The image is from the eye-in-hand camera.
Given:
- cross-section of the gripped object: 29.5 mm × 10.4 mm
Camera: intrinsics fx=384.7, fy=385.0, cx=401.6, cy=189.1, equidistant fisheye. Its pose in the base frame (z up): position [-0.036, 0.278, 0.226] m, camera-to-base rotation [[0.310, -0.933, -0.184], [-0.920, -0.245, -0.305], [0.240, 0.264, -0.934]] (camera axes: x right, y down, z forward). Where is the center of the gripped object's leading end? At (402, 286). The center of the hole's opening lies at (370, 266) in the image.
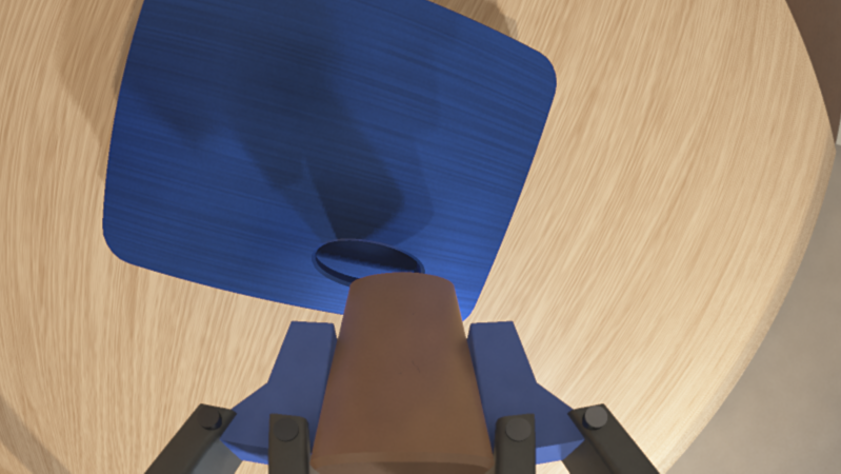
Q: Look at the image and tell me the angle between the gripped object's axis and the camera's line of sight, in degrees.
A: 31

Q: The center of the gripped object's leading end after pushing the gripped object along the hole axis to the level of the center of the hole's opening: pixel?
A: (394, 271)

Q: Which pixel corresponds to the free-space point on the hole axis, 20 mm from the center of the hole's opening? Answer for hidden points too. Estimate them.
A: (383, 301)

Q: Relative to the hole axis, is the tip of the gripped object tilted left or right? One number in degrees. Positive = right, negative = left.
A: 13

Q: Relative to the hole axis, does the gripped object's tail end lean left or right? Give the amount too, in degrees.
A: 13° left

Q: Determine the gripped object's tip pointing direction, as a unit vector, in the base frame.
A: [0.08, -0.22, -0.97]

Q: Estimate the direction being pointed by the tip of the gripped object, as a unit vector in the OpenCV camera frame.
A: [0.00, -0.28, 0.96]

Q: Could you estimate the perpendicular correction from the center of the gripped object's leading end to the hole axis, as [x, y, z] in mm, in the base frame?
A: [-0.1, 7.7, 0.0]

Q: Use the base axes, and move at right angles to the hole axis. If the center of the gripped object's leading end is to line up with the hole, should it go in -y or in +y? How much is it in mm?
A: 8 mm +y

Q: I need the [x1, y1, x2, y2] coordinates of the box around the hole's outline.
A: [315, 241, 422, 289]

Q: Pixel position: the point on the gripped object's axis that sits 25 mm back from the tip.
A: (402, 341)

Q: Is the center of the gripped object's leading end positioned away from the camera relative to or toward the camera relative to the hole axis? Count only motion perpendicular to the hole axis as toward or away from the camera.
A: Away

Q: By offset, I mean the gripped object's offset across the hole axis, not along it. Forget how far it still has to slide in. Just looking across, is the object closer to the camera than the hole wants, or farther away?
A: farther away

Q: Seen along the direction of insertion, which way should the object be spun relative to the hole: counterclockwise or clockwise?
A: It should be spun clockwise.

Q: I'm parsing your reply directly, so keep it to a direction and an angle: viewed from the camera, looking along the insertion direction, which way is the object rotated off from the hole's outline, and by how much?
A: counterclockwise 19°
